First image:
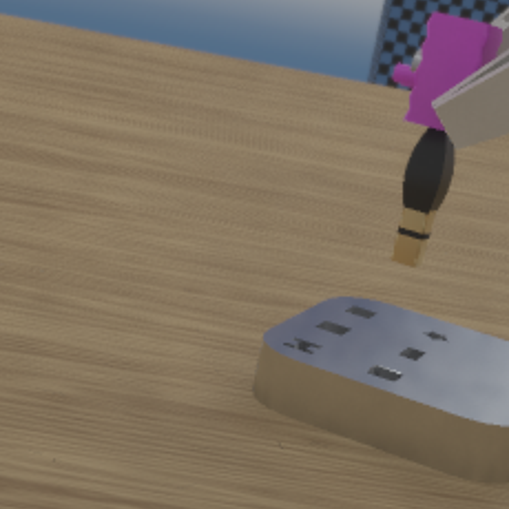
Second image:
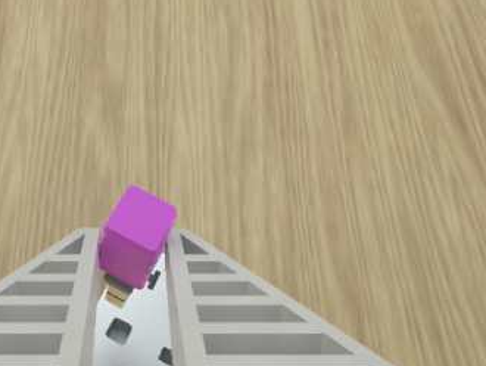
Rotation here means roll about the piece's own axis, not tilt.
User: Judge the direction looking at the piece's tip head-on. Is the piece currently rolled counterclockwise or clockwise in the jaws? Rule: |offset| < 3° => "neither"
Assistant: Counterclockwise
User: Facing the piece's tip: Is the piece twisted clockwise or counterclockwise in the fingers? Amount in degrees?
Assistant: Counterclockwise, 27°
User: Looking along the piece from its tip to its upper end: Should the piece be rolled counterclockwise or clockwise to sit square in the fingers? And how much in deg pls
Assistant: Clockwise, 27°
